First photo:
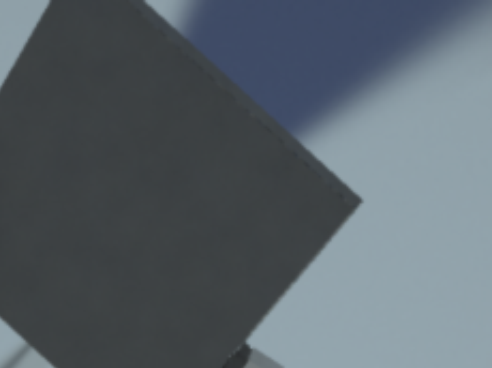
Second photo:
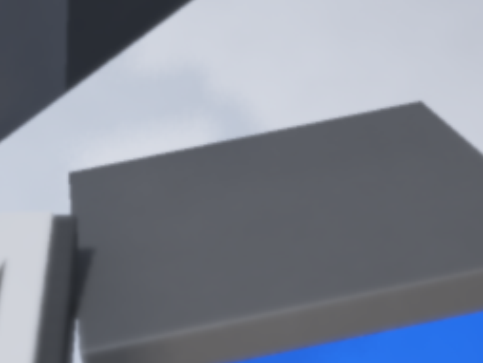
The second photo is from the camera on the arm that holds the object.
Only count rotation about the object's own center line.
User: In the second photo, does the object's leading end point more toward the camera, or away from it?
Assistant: Away
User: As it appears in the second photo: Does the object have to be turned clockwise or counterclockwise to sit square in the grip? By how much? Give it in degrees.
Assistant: Clockwise, 10 degrees
